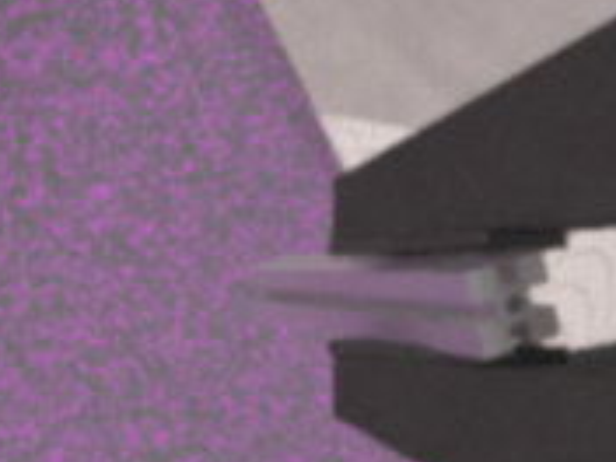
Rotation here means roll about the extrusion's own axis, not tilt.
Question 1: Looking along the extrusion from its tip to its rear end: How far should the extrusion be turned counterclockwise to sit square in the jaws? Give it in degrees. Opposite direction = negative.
15
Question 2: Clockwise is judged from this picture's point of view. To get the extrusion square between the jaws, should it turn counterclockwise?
no
